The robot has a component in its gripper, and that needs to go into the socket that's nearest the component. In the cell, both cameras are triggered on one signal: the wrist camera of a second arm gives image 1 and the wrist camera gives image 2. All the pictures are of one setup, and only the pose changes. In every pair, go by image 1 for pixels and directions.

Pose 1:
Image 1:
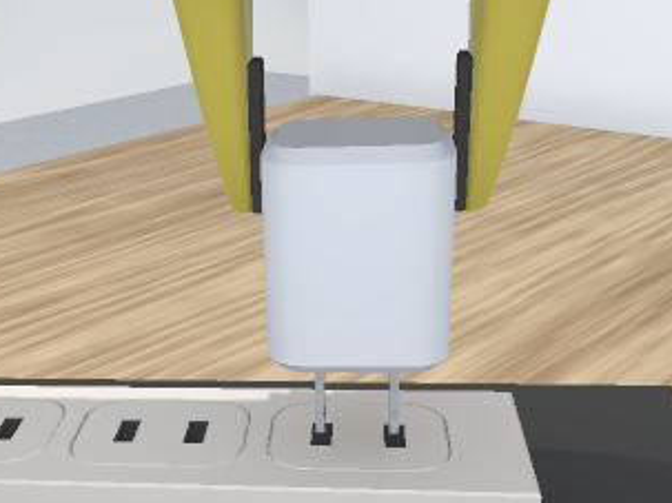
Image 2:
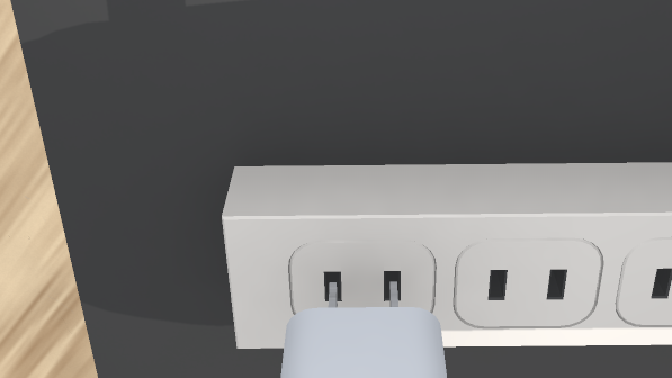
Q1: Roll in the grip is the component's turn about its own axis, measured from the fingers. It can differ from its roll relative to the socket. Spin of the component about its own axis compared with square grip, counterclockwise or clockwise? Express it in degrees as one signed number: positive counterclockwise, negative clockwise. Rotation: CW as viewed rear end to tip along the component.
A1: 1
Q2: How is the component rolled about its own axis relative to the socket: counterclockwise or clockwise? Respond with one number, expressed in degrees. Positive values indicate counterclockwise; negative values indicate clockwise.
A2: 0
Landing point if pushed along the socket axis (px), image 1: (356, 434)
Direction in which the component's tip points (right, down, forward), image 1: [0.06, 0.91, 0.41]

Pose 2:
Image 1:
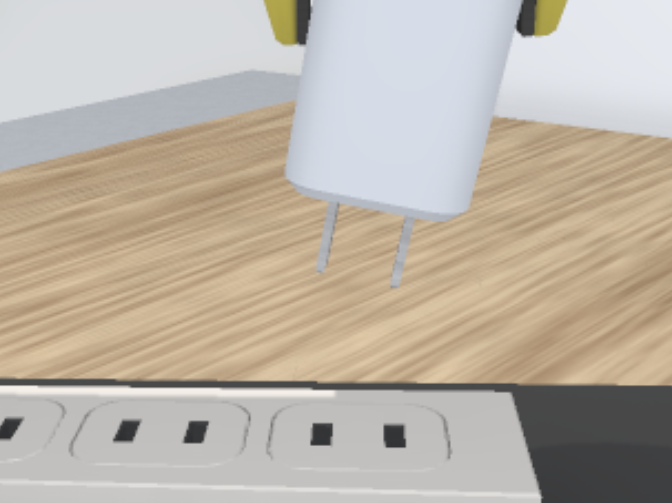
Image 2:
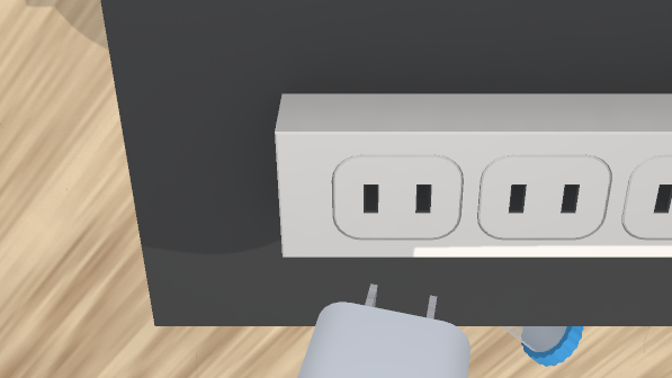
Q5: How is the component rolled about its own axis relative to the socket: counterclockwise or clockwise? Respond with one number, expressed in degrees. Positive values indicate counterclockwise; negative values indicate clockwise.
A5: -5
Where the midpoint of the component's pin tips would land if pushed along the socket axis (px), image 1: (357, 418)
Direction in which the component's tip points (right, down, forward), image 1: [-0.12, 0.87, 0.47]

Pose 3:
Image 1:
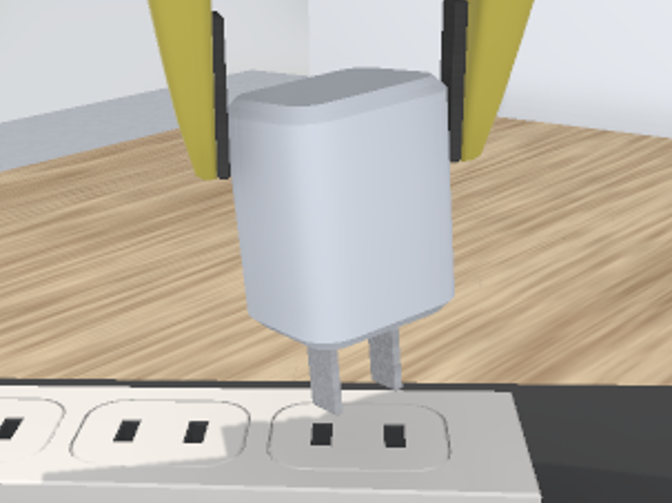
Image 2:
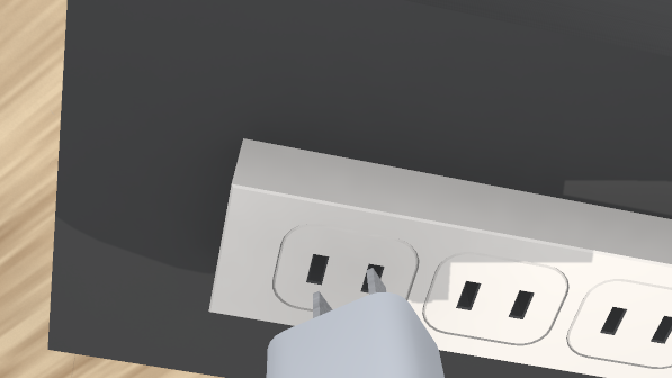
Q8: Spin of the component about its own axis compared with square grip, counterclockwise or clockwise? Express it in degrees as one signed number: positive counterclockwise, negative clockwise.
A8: 26
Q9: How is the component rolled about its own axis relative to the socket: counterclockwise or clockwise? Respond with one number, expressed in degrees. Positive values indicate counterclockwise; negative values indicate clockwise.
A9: 39
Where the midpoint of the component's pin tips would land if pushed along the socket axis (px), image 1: (357, 448)
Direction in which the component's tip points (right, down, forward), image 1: [0.13, 0.91, 0.39]

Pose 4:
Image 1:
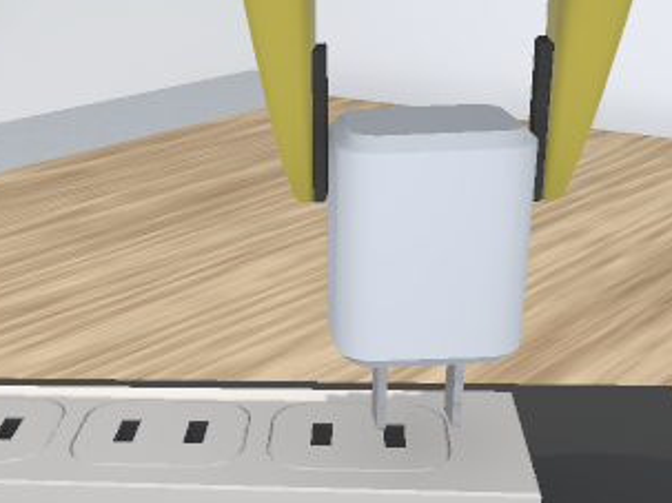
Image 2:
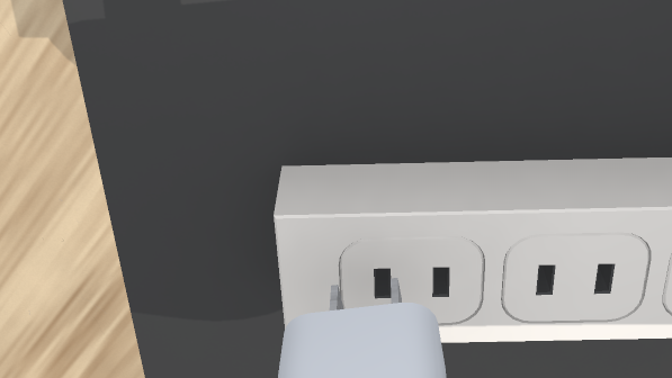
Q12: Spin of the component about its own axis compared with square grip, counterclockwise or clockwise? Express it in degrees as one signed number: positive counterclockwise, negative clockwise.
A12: 9
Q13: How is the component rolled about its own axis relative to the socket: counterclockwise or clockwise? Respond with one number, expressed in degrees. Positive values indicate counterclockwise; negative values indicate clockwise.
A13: 8
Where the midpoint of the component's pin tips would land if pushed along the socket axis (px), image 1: (414, 438)
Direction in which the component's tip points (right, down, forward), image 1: [0.04, 0.91, 0.41]
